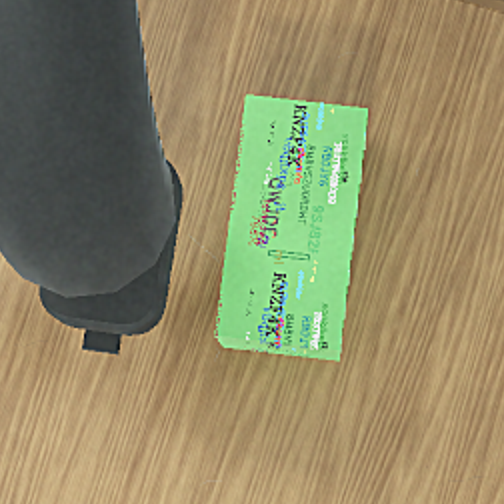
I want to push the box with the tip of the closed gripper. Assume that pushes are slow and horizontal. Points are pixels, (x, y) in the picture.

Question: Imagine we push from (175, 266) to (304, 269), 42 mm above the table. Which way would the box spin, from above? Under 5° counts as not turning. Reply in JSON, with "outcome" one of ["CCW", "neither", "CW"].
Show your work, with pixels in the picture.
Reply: In the picture, it goes mostly right.
The center of mass is at (293, 231).
The push's line passes below the center of mass.
Pushing right, below the center of mass, turns it counterclockwise.
Answer: {"outcome": "CCW"}
